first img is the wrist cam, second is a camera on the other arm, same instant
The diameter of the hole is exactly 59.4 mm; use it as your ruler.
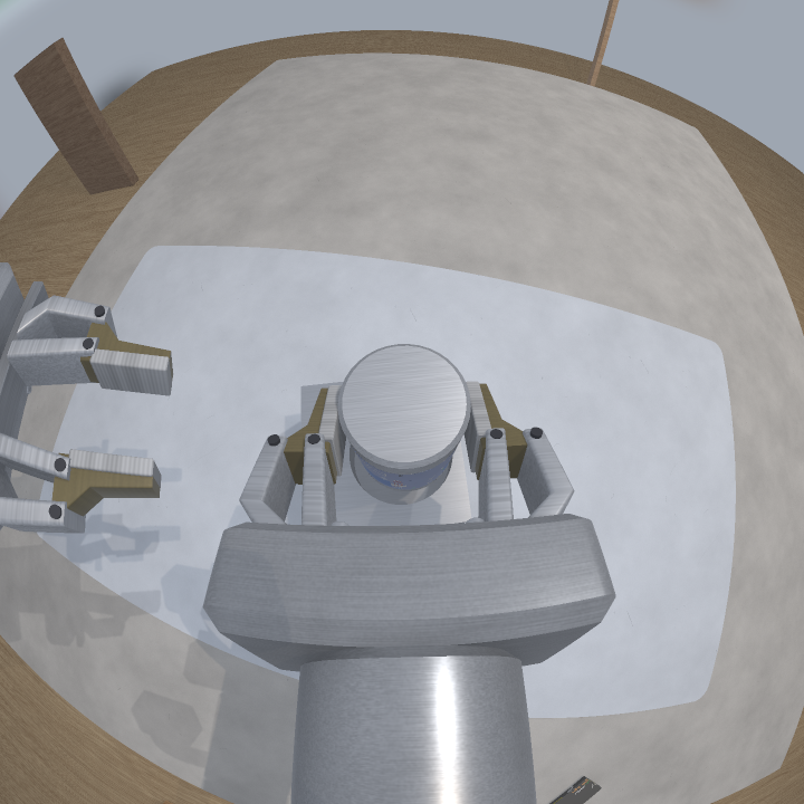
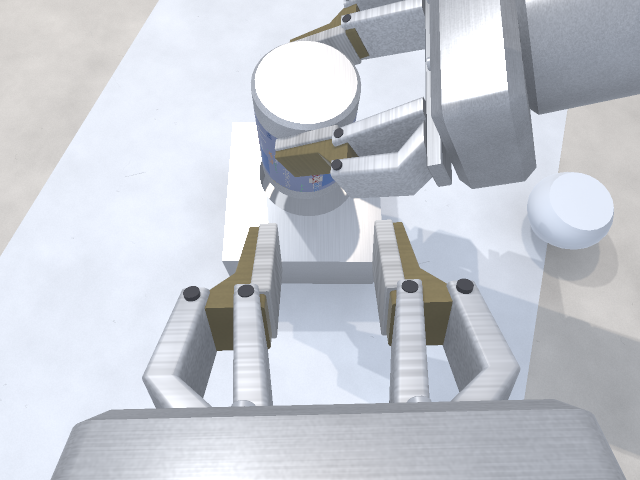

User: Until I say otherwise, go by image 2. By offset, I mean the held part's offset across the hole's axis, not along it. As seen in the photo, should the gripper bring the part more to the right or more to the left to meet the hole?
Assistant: It should bring it more to the right.
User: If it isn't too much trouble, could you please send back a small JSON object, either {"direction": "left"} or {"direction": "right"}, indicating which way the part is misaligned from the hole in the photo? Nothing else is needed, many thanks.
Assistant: {"direction": "left"}
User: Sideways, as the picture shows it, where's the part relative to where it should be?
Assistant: Too far left
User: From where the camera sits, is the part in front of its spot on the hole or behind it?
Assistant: behind
